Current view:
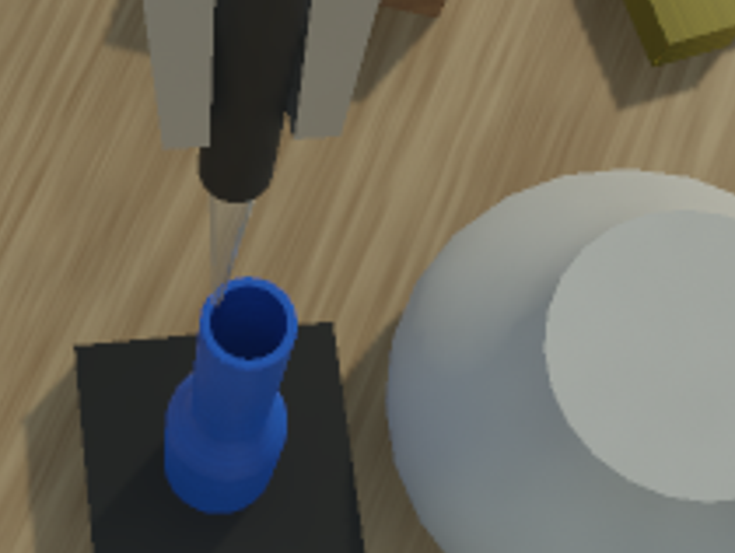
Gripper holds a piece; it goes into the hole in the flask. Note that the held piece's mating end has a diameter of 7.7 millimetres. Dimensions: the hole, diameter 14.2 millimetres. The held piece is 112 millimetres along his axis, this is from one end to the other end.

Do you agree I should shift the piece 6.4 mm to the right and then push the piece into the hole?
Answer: Yes. It's already straight, so go ahead.
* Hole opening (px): (248, 322)
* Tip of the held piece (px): (216, 302)
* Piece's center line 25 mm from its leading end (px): (224, 247)
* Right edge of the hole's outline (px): (287, 329)
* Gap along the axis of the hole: 7.3 mm
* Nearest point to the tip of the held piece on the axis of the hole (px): (251, 308)
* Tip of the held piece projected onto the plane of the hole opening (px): (214, 316)
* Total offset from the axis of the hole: 6.4 mm
